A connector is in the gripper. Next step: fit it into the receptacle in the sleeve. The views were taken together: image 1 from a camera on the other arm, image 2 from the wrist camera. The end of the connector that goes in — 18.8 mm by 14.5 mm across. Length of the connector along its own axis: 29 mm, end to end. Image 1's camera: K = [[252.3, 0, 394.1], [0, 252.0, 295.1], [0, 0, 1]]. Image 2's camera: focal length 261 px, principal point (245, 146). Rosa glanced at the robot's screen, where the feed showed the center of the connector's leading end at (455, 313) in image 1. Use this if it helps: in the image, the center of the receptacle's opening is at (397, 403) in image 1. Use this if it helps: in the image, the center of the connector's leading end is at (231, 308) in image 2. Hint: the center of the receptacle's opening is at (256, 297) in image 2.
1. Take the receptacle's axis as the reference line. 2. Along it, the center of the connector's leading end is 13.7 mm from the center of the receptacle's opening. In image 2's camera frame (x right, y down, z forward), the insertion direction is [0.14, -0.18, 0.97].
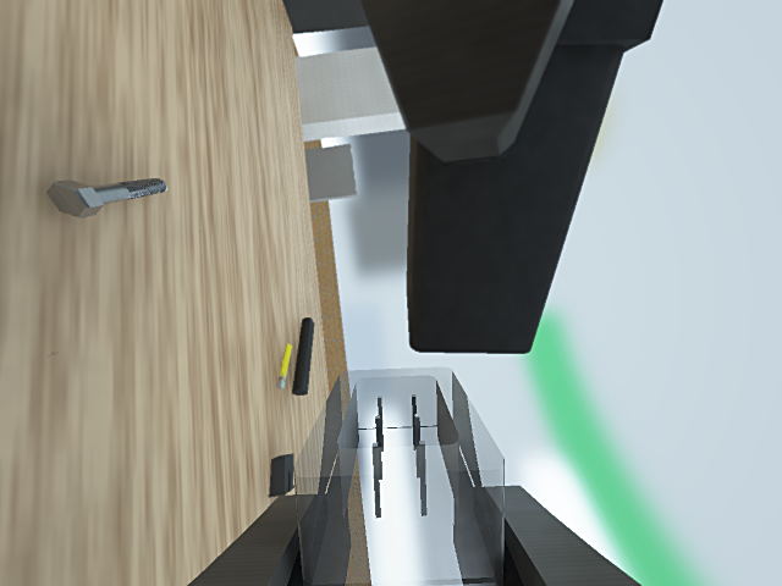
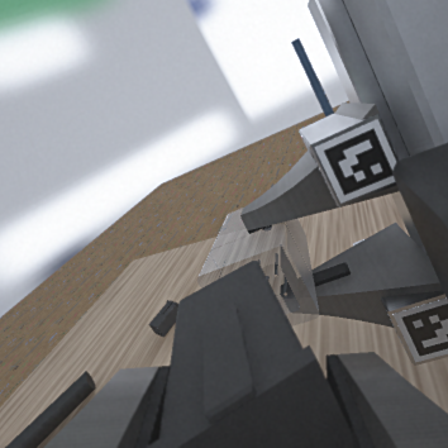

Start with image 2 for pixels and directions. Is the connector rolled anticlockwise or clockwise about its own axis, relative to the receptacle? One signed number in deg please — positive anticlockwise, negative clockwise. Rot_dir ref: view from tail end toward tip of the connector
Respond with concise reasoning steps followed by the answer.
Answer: Across its tip, its midline runs from (191, 331) to (270, 286)
Matched to the receptacle, that would run from (191, 333) to (269, 285)
So it's rolled about 2° clockwise
Answer: -2
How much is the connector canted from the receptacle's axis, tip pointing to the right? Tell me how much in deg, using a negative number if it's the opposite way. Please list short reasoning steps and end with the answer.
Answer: Tip at (231, 308)
20 mm back along its center line: (248, 394)
If it were straight, that would be at (204, 419)
The difference has a component of 38.8 px to the right
At about 7.22 px/mm, that's 38.8 / 7.22 = 5.4 mm
Its tail end leans asin(5.4 / 20) = 16° that way, so its tip points to the left
Answer: -16
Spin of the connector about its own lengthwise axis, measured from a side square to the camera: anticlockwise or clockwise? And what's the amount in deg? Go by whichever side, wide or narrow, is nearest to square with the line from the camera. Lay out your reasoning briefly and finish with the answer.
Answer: Across its tip, its midline runs from (191, 331) to (270, 286)
Square to the camera, that would run from (187, 321) to (273, 295)
So it's rolled about 14° anticlockwise
Answer: Anticlockwise, 14°
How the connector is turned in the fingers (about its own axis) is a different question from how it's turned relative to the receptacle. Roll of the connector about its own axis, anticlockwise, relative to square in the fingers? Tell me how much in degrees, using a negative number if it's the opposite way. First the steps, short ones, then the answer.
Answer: Across its tip, its midline runs from (191, 331) to (270, 286)
Square in the fingers, that would run from (186, 315) to (274, 302)
So it's rolled about 22° anticlockwise
Answer: 22
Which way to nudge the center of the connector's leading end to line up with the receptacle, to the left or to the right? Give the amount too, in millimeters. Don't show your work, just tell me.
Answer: Right, 5.4 mm
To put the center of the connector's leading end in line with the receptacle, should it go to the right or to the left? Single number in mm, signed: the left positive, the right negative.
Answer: -5.4
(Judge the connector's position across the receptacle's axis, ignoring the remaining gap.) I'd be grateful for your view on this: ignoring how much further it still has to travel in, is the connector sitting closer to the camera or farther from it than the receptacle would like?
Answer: closer
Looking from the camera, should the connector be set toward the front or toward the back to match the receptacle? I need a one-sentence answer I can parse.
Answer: It should be set toward the back.
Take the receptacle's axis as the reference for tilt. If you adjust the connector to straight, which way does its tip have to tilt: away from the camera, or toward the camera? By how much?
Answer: Toward the camera, 14 degrees
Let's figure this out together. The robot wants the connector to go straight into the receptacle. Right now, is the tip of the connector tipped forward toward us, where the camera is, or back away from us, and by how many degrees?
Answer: Back away from us, 14 degrees.
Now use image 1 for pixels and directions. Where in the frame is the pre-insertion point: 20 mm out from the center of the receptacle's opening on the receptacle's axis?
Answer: (392, 273)
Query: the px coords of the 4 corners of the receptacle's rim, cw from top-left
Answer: (357, 378), (434, 374), (462, 444), (334, 449)
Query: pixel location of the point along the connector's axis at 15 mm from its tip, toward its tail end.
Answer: (469, 207)
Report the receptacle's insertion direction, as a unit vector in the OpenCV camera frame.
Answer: [0.04, 0.99, 0.11]
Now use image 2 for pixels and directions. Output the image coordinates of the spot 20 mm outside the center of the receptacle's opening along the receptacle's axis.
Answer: (247, 372)
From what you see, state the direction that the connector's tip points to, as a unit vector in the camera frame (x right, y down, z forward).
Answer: [-0.17, 0.01, 0.99]
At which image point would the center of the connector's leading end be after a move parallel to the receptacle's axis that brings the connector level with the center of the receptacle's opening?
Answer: (241, 268)
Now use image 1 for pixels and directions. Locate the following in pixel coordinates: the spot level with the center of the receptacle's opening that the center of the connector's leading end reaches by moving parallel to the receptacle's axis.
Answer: (456, 400)
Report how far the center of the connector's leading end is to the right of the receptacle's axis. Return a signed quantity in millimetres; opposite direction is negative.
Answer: 9.2
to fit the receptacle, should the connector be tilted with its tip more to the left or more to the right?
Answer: right
